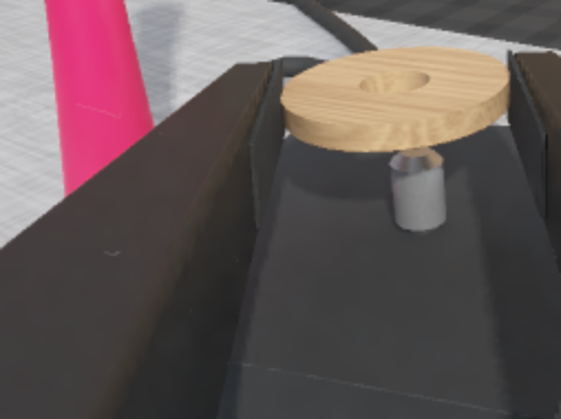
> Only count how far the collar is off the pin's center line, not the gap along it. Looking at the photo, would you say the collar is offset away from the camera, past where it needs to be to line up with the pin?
No
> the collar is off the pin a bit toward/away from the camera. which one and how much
toward, 6 mm
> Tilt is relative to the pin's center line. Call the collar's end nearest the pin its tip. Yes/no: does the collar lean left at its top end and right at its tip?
yes
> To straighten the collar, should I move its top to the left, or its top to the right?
Top to the right
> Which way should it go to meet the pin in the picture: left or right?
Right
